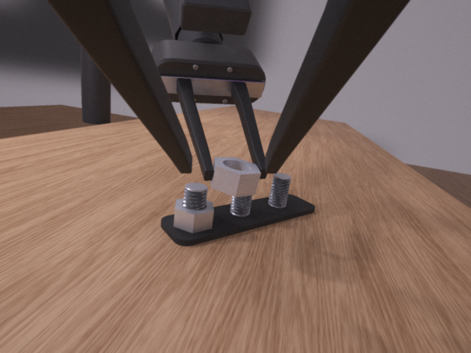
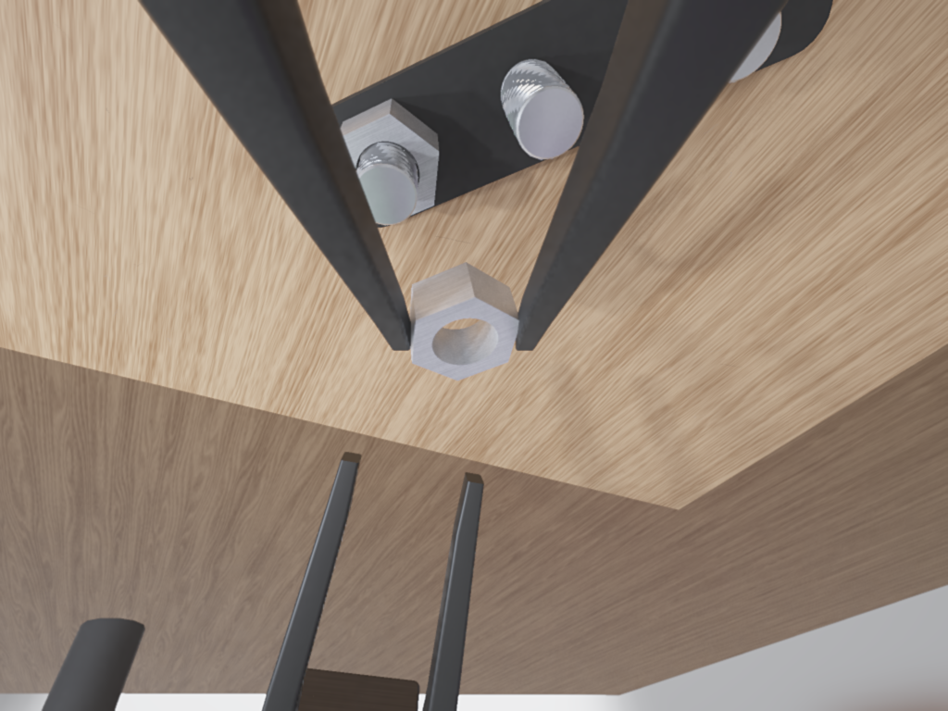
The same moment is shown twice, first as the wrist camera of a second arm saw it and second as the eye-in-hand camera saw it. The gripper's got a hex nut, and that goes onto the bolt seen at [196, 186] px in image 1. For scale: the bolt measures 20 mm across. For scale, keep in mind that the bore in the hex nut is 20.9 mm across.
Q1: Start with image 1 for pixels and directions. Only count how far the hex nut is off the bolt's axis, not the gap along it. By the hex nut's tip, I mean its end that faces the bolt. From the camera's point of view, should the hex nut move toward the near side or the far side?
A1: Toward the far side.
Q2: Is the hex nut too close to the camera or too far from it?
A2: Too close
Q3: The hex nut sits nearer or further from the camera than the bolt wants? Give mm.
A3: Nearer, 27.4 mm.
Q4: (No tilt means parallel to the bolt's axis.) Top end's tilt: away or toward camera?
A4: toward
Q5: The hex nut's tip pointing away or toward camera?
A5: away
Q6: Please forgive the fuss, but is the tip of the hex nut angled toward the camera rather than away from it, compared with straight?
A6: No
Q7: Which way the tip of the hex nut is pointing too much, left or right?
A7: It points too much to the left.
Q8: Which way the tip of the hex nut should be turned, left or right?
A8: It should be turned to the right.
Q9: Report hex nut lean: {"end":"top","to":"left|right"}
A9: {"end":"top","to":"right"}
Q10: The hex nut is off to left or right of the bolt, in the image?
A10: Right
